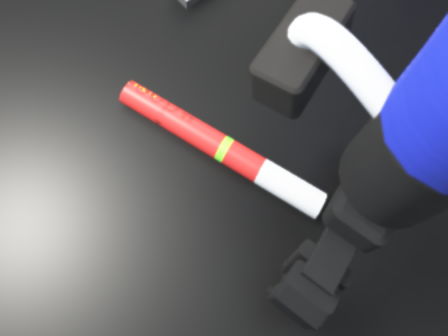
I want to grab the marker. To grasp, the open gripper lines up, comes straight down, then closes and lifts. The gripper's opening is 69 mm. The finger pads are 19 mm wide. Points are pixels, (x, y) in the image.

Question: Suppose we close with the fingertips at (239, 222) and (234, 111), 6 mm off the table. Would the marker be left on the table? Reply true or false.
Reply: false
